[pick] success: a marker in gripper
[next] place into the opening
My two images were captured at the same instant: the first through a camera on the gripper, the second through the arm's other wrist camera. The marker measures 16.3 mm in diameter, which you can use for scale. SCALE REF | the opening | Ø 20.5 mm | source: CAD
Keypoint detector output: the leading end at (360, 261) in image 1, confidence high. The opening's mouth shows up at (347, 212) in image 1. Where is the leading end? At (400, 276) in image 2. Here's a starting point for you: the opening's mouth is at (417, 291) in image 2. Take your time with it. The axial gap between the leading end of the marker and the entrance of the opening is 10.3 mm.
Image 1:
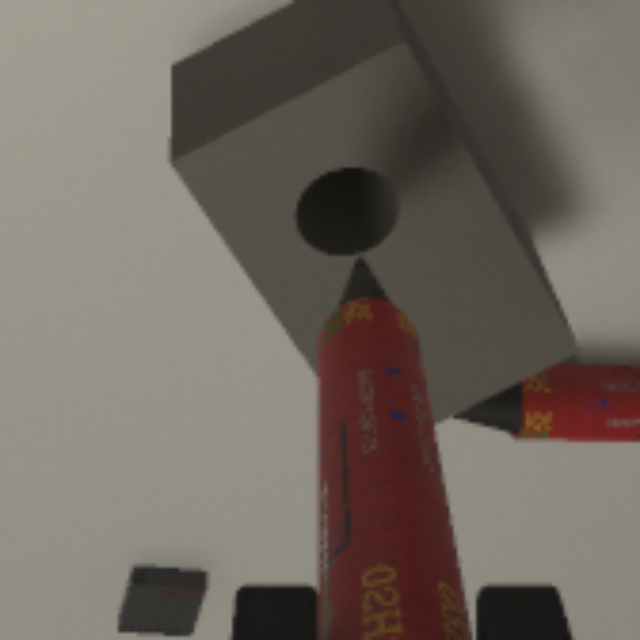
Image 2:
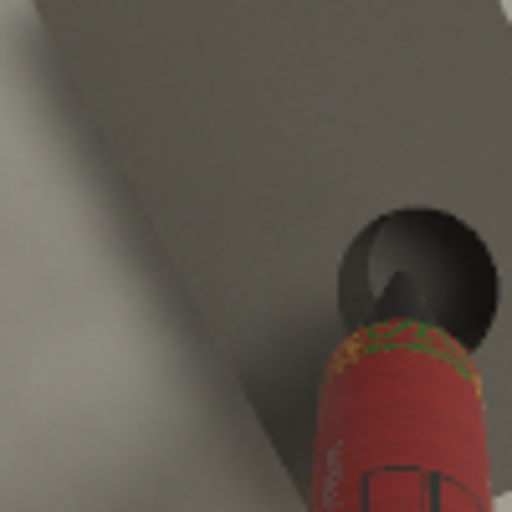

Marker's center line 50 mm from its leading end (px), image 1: (375, 422)
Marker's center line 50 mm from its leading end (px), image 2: (400, 492)
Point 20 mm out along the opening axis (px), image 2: (399, 310)
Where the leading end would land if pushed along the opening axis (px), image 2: (410, 268)
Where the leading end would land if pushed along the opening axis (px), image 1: (352, 223)
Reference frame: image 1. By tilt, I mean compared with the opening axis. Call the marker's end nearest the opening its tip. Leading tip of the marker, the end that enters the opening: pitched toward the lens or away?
Away
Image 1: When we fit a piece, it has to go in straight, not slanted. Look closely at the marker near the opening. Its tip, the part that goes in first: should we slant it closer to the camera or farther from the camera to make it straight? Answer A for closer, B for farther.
A
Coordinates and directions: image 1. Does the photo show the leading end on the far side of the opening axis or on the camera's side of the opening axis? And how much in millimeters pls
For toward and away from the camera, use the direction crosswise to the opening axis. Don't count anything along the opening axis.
Far side, 2.9 mm
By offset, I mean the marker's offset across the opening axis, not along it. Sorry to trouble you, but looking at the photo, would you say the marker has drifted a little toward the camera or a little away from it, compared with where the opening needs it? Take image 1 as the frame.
away
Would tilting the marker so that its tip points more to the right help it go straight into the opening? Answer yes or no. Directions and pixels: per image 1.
no
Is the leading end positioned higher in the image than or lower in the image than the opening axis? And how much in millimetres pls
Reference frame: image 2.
Higher, 2.8 mm
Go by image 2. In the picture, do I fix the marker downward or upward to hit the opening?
Fix it downward in the picture.
